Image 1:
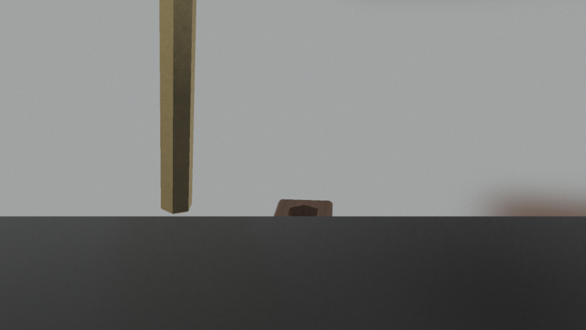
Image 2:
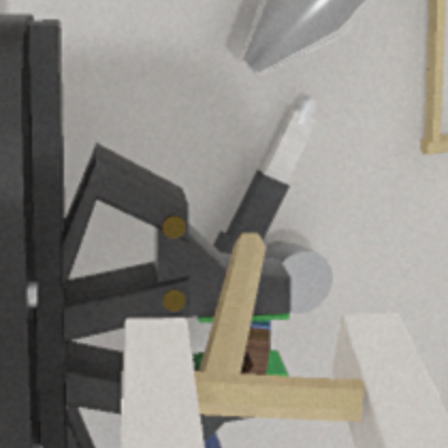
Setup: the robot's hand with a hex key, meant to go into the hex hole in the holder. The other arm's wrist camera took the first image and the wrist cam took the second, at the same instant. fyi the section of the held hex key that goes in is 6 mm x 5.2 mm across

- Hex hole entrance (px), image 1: [302, 211]
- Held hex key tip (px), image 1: [176, 207]
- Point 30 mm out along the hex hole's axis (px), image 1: [300, 47]
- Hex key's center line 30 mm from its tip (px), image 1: [177, 49]
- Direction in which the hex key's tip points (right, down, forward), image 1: [-0.11, 0.91, 0.39]
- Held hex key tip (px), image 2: [250, 245]
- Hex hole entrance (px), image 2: [238, 364]
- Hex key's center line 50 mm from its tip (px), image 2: [221, 364]
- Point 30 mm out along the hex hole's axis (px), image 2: [230, 423]
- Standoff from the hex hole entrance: 0 mm
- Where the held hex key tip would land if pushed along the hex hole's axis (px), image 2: [250, 245]
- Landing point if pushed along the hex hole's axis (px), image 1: [176, 209]

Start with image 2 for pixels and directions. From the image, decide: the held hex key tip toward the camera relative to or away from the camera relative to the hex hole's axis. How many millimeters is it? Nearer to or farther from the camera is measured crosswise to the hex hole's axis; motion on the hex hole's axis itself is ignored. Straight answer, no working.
Toward, 24 mm

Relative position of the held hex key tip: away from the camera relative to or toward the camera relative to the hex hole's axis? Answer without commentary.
Toward

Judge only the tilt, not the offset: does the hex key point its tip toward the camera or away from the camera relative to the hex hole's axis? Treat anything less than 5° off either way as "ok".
Toward

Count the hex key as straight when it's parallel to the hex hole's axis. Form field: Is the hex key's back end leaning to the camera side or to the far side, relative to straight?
The back end leans 7° to the far side.

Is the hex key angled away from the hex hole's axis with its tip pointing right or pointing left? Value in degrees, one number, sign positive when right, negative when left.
+2

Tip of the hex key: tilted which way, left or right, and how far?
2° to the right

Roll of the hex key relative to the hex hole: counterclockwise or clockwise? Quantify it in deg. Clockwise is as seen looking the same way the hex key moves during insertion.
Counterclockwise, 6°

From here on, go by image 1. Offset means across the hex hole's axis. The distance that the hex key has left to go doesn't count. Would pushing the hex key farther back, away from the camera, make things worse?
Yes
